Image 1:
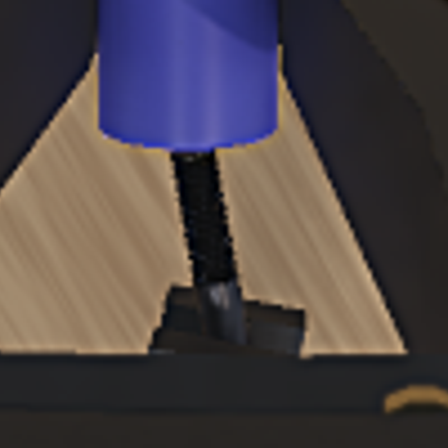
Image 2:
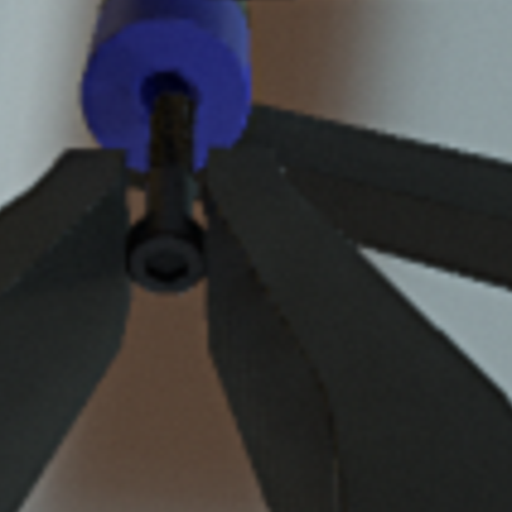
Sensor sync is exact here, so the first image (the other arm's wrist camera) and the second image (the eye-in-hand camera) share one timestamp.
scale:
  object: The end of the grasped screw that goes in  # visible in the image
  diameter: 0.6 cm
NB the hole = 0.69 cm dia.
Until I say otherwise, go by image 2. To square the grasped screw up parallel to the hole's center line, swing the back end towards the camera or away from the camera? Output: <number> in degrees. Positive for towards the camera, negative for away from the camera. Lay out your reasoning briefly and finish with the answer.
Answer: If it were straight, the grasped screw would be seen about 22° from end-on
It's seen about 32° from end-on
Its back end leans 32 - 22 = 10° away from the camera, so its leading end points towards the camera
Final answer: 10

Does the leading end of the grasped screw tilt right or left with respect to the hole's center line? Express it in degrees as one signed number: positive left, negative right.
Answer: 2
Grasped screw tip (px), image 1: [192, 150]
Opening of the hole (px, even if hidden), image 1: [188, 128]
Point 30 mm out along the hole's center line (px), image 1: [188, 355]
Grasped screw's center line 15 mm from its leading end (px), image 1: [213, 265]
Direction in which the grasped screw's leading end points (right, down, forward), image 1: [-0.16, -0.98, -0.08]
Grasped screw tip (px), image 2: [174, 109]
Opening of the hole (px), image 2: [164, 98]
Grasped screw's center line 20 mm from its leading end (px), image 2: [169, 199]
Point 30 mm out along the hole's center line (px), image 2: [152, 196]
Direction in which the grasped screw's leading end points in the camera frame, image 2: [-0.01, -0.56, 0.83]
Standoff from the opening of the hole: 2.4 mm
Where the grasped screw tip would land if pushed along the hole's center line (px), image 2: [174, 103]
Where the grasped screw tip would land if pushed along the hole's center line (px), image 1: [192, 131]
